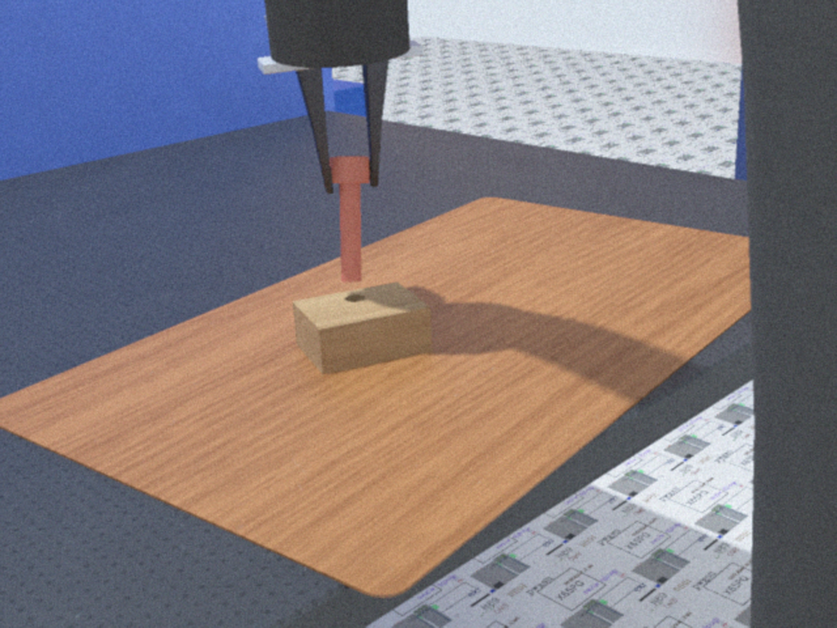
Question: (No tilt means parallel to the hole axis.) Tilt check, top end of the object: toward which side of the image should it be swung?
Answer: Left
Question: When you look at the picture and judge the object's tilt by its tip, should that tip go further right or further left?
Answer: The tip should go further right.
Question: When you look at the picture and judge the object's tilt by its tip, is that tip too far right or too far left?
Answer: The tip is too far left.
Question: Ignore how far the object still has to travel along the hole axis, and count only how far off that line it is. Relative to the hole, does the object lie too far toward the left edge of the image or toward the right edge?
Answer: It lies too far toward the left edge.
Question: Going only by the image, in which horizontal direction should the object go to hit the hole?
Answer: Rightward
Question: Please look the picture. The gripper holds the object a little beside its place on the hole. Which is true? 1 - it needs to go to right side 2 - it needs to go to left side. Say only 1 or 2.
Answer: 1
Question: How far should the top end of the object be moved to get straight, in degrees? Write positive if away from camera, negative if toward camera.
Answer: -15°
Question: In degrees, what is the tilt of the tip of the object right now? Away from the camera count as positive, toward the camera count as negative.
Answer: -15°
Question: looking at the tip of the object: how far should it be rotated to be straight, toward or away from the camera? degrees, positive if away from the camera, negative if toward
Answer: +15°
